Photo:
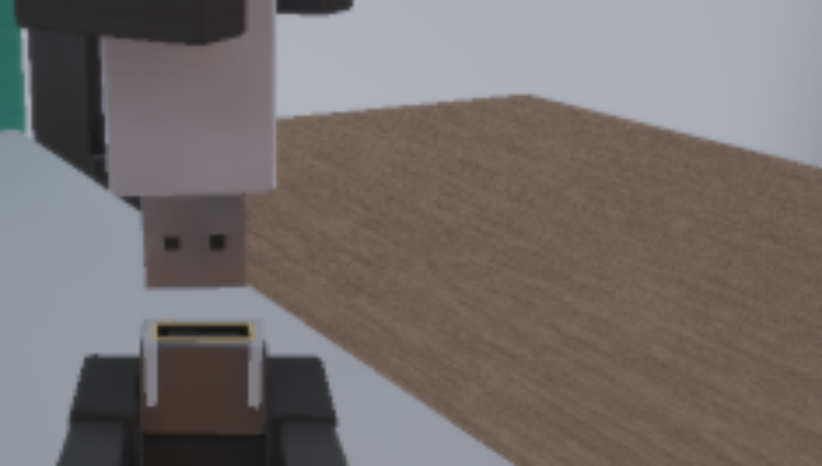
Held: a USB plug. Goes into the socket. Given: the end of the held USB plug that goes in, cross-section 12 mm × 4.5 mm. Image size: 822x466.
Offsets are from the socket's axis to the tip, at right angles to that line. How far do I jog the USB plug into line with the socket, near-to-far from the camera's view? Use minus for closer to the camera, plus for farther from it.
+11.3 mm
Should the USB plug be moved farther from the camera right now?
Yes
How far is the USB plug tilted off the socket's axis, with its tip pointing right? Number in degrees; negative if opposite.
2
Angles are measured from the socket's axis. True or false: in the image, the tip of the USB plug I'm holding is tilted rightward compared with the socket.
True
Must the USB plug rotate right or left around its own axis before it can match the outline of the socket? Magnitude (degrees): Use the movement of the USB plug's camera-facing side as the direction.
0°
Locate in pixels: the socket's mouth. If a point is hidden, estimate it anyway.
[203, 331]
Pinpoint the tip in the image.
[196, 283]
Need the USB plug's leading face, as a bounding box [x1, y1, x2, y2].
[145, 275, 247, 290]
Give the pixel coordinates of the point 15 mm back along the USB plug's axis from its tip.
[192, 159]
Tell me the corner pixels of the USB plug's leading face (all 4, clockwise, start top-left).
[147, 278], [246, 275], [247, 288], [145, 290]
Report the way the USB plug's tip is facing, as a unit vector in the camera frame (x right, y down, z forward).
[0.03, 0.93, 0.35]
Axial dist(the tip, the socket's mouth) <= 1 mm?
no
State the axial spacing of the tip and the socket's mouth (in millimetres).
11.3
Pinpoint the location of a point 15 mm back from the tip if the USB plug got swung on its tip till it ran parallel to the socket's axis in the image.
[196, 160]
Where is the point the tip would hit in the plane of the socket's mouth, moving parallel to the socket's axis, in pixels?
[196, 368]
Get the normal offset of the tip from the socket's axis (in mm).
11.3
